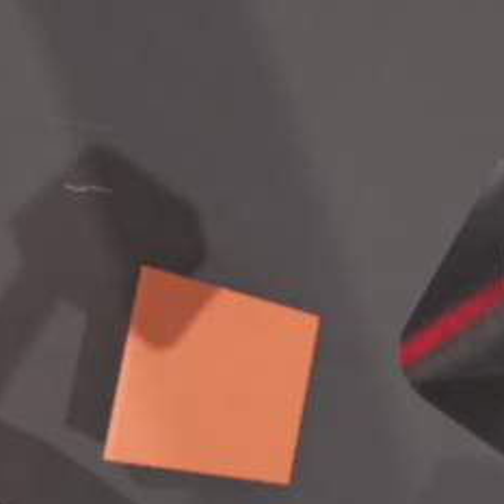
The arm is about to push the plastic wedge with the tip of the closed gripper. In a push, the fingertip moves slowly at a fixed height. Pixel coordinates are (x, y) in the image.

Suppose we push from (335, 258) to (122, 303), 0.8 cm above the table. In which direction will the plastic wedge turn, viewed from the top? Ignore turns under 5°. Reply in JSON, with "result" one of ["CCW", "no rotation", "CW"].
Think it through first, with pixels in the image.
In the image, it goes mostly left.
The center of mass is at (192, 377).
The push's line passes above the center of mass.
Pushing left, above the center of mass, turns it counterclockwise.
Answer: {"result": "CCW"}
